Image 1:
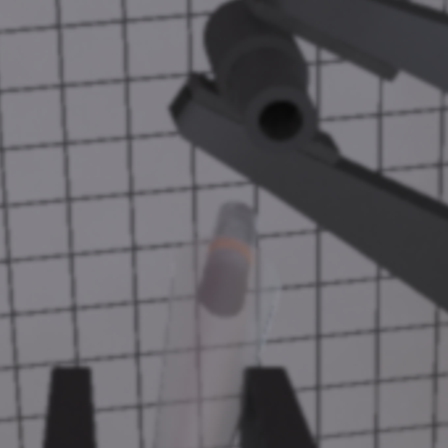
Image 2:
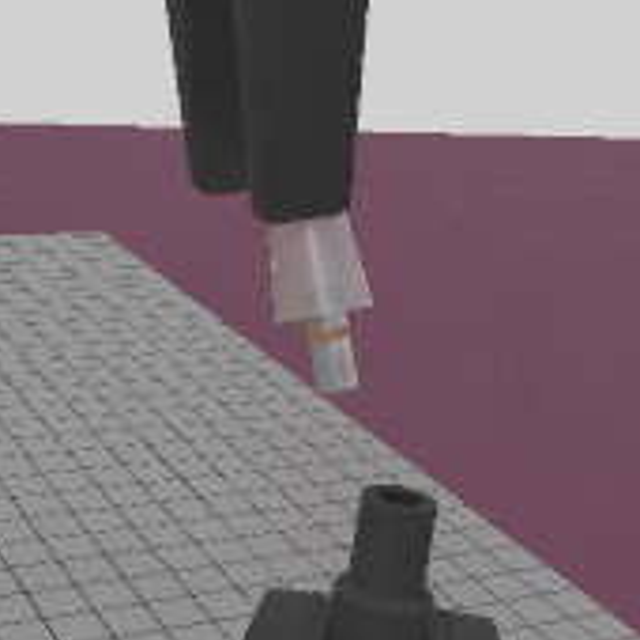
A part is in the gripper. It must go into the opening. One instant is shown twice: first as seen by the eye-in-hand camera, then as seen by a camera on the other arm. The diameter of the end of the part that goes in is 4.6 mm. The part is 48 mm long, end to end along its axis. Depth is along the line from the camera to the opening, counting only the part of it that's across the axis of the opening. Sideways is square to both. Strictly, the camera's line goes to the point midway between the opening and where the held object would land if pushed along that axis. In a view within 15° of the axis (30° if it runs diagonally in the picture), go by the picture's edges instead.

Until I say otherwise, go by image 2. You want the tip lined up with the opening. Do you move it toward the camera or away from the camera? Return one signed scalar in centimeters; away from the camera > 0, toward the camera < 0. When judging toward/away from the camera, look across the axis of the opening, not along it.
-0.25
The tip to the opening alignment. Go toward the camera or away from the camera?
Toward
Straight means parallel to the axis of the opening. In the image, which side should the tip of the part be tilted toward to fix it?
Left
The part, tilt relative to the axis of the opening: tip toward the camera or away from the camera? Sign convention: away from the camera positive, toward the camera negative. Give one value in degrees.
-9
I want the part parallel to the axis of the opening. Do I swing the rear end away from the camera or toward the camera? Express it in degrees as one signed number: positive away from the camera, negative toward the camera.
-9
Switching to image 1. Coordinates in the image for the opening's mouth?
x=280, y=120
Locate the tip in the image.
x=237, y=217
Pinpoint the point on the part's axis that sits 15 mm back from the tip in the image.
x=215, y=326
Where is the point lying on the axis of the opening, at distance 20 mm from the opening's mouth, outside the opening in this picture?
x=321, y=217
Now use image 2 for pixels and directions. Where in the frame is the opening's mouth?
x=399, y=497
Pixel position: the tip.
x=338, y=390
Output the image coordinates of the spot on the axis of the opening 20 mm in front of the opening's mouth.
x=428, y=319
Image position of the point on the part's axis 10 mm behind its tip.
x=322, y=300
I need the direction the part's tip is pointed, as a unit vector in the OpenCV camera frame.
[0.19, 0.98, -0.12]
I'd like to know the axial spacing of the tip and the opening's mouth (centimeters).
1.00 cm
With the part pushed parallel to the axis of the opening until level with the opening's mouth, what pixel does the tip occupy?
x=324, y=477
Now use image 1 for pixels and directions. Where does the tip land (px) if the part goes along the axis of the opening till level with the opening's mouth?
x=223, y=168
